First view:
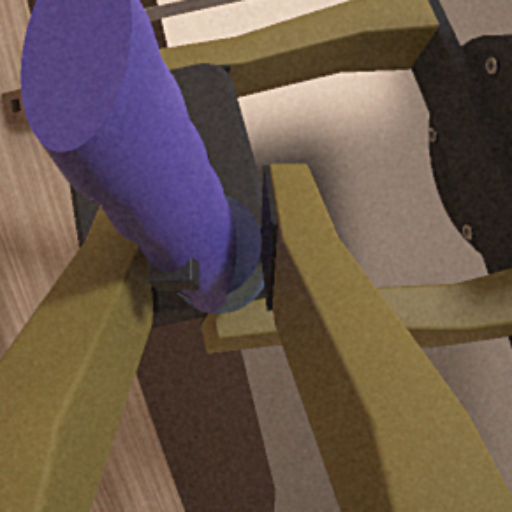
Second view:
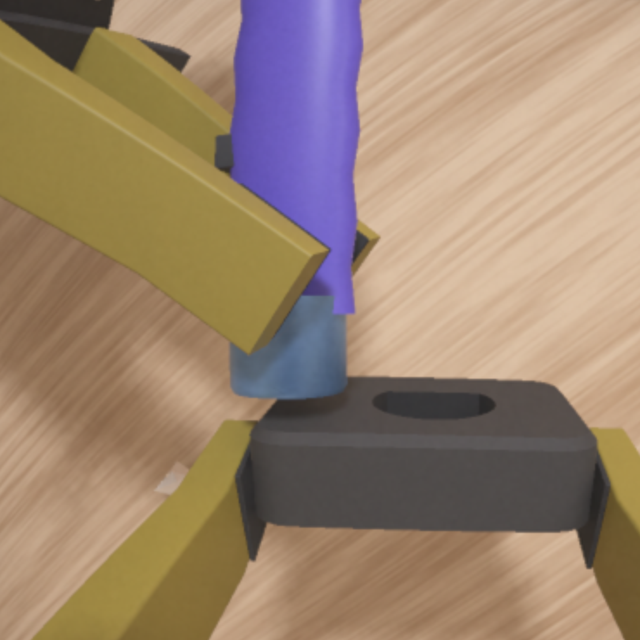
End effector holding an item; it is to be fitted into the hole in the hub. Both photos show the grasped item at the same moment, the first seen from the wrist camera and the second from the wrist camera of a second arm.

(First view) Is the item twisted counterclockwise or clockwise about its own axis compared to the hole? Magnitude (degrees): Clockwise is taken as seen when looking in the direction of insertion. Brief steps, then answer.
Across its leading end, its midline runs from x=184, y=268 to x=256, y=264
Matched to the hole, that would run from x=185, y=275 to x=255, y=257
So it's rolled about 12° clockwise
Final answer: 12° clockwise
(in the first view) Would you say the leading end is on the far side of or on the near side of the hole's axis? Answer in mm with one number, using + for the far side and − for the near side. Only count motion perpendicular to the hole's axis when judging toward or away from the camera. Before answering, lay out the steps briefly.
The first view: leading end at x=220, y=266, hole at x=161, y=173
The second view: leading end at x=288, y=390, hole at x=433, y=401
Let g be the gap along the axis, d the offset away from the first view's camera, and s the offset to the right in the first view
s ≈ 6.7 mm
In the first view it looks -22.4 mm out along the axis: 0.42 g + 0.91 d - 0.05 s = -22.4
In the second view it looks 1.5 mm out along the axis: 0.97 g + 0.02 d - 0.26 s = 1.5
Solving: g = 3.9 mm, d = -26.0 mm
Final answer: -26.0
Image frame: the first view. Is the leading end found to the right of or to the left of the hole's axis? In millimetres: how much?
6.7 mm right
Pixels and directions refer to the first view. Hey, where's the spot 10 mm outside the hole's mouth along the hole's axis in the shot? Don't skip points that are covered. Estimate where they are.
x=154, y=154
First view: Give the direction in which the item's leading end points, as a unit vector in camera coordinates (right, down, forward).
[0.16, 0.34, 0.92]
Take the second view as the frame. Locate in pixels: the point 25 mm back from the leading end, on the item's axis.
x=288, y=247
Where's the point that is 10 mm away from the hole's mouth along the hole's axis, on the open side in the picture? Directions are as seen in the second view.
x=435, y=349
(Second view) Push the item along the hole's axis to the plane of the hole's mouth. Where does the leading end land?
x=289, y=411
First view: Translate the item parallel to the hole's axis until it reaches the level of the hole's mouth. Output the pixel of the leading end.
x=221, y=271
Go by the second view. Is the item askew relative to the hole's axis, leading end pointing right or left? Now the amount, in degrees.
1° left
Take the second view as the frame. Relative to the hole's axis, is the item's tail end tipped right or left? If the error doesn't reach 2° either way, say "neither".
neither
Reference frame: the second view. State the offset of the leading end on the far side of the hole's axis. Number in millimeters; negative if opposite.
-5.7
